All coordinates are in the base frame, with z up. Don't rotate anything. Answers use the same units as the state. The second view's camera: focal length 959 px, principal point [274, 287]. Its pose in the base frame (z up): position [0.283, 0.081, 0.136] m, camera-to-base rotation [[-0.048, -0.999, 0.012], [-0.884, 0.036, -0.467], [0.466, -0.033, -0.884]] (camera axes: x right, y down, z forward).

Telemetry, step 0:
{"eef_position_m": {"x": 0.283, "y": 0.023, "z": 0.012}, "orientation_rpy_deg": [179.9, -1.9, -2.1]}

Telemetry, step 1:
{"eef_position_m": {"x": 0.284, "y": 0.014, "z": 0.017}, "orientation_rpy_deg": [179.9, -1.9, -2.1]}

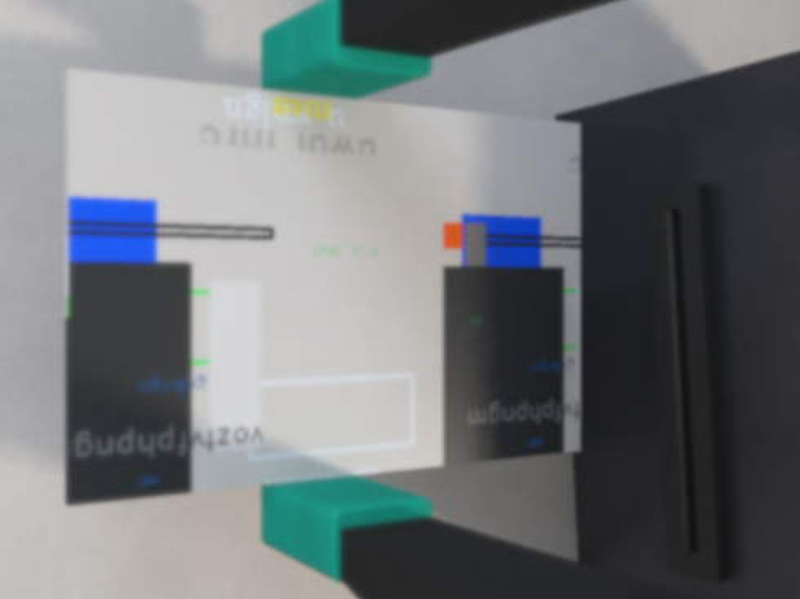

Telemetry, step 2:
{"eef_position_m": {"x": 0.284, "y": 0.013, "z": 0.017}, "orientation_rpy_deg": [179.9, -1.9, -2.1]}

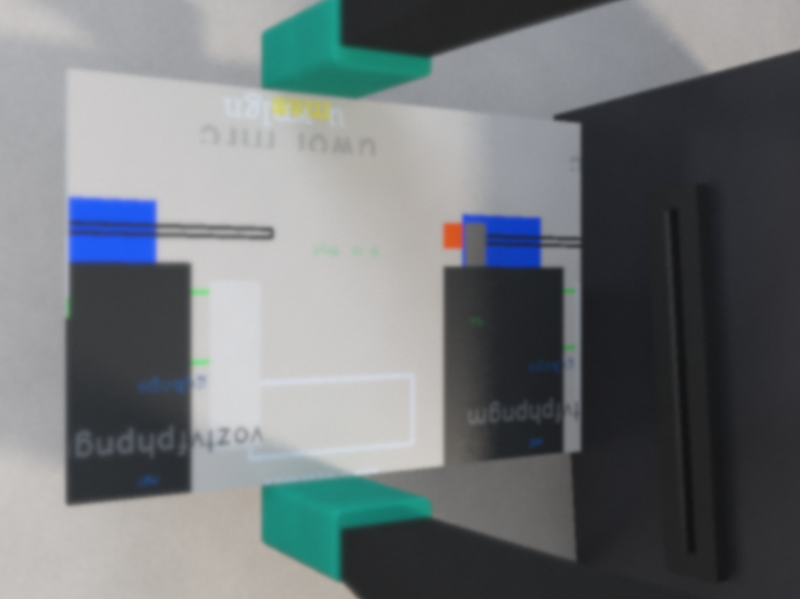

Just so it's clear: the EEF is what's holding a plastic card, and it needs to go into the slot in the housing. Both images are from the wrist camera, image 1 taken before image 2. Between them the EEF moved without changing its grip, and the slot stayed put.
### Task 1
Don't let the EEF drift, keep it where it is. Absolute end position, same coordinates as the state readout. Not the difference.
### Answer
{"x": 0.284, "y": 0.013, "z": 0.017}
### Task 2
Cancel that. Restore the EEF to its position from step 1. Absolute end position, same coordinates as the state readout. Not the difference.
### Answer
{"x": 0.284, "y": 0.014, "z": 0.017}
